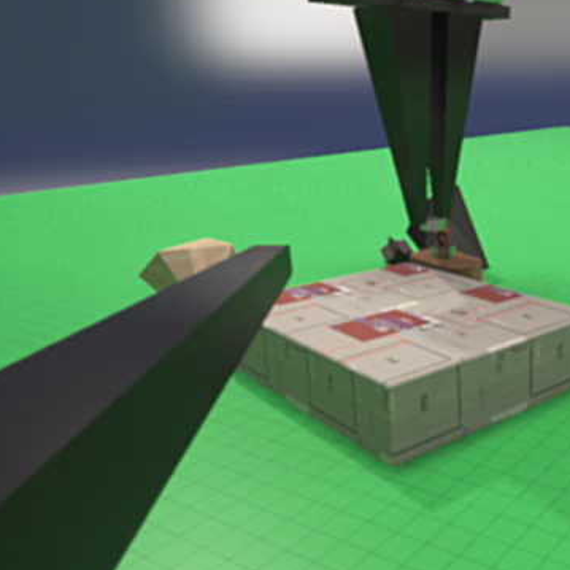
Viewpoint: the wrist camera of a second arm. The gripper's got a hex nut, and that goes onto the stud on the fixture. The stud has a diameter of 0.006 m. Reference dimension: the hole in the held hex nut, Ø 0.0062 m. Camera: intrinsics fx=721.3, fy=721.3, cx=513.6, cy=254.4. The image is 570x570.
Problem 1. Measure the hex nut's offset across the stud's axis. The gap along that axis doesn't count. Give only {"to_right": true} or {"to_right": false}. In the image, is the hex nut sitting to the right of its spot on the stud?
{"to_right": false}
